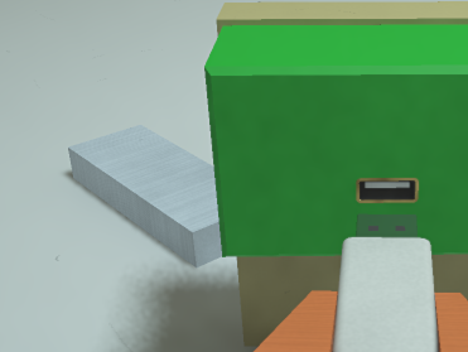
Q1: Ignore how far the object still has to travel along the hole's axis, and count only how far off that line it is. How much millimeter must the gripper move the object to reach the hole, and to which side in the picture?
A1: 0.6 mm to the right
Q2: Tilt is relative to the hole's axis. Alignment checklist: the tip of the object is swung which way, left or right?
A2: right
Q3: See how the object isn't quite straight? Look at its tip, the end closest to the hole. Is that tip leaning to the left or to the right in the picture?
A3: Right
